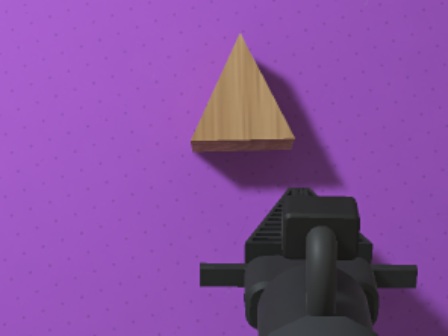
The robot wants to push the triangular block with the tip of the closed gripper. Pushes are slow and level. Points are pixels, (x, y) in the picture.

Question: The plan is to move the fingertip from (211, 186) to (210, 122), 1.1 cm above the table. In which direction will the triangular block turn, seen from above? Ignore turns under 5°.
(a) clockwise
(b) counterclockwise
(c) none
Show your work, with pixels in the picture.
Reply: In the picture, it goes mostly up.
The center of mass is at (241, 110).
The push's line passes left of the center of mass.
Pushing up, left of the center of mass, turns it clockwise.
Answer: a
